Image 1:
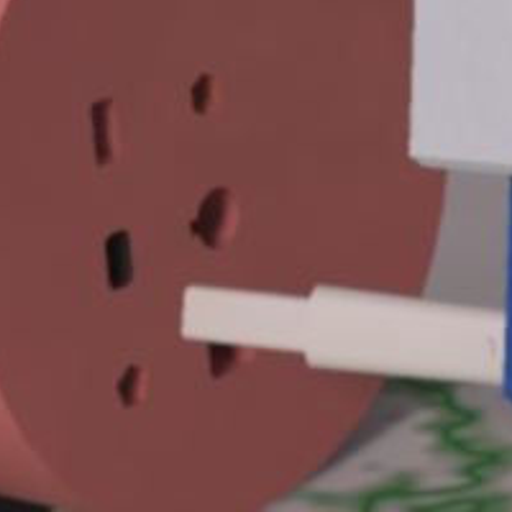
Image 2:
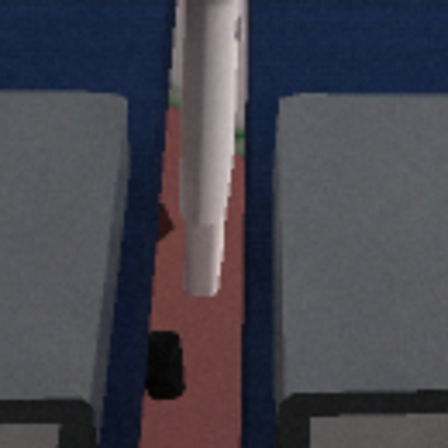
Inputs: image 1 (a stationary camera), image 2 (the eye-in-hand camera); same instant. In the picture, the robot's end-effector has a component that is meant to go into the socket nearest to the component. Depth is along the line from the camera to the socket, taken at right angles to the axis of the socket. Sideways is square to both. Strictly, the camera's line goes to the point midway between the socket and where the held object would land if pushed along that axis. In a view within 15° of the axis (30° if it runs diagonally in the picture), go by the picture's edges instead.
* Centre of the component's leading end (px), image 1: x=190, y=311
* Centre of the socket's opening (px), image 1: x=119, y=259
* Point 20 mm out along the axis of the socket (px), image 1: x=266, y=282
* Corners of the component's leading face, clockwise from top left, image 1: x=185, y=285, x=199, y=283, x=195, y=336, x=181, y=339
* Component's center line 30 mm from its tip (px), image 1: x=464, y=343
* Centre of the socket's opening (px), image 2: x=163, y=364
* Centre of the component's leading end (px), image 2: x=203, y=267
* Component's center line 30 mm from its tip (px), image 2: x=210, y=55
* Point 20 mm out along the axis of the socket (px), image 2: x=224, y=258
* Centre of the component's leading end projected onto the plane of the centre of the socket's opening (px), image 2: x=173, y=321
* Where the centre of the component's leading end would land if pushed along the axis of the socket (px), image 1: x=113, y=298
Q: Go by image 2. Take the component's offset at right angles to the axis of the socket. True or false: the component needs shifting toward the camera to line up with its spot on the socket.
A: True
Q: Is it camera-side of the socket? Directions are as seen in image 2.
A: No.
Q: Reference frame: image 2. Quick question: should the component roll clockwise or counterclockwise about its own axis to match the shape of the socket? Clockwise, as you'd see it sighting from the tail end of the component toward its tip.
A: Counterclockwise
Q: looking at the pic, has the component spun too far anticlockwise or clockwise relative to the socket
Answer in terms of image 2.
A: clockwise
